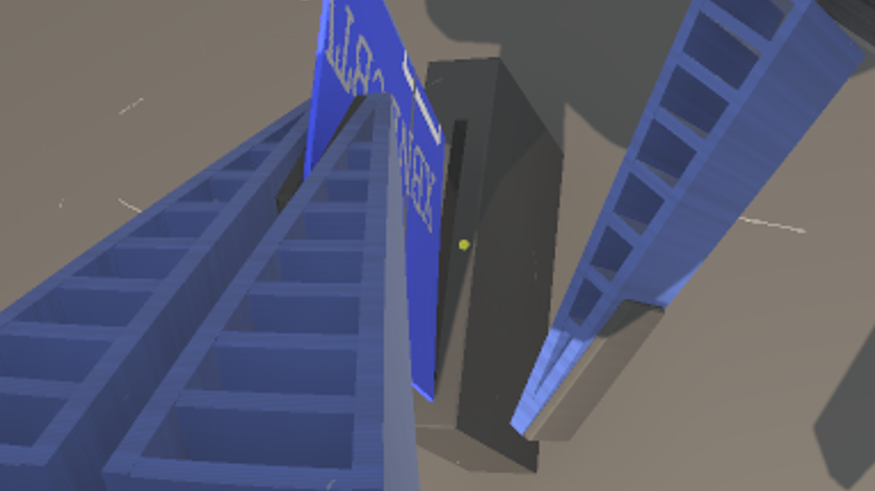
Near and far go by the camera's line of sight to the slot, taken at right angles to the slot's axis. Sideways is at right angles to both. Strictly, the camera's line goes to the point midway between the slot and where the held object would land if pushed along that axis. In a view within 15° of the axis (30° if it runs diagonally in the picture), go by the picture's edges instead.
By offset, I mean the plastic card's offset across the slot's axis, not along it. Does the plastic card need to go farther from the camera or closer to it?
Farther from the camera, by 3.5 mm.
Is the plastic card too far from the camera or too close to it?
Too close to the camera, by 3.5 mm.
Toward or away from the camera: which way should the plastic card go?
Away from the camera
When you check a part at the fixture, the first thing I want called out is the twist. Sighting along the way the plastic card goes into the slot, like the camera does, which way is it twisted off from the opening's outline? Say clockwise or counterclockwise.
counterclockwise
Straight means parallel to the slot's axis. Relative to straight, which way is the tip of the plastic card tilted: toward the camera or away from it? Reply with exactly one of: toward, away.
away
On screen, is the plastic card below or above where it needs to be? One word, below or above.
below
